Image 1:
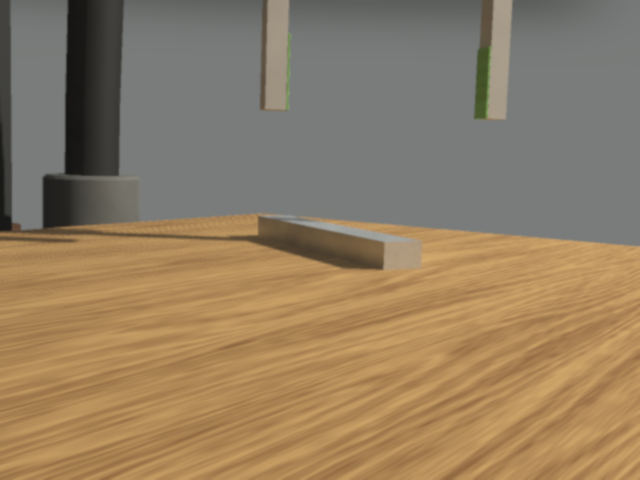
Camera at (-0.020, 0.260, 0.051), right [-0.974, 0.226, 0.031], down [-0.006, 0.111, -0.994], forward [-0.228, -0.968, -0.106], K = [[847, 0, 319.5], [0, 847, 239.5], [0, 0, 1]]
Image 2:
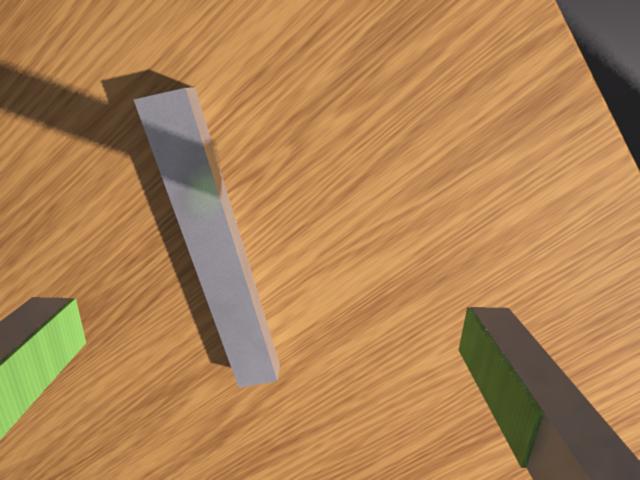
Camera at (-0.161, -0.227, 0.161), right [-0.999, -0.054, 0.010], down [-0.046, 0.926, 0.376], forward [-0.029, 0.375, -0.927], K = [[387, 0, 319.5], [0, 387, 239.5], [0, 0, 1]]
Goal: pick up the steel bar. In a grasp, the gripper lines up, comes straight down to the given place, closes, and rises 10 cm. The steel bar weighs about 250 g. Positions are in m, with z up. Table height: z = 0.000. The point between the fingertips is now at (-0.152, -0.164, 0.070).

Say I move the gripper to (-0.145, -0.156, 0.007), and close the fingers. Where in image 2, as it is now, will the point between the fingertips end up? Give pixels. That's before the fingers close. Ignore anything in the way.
(272, 257)

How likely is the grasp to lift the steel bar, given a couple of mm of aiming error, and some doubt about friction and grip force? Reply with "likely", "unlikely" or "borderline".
likely
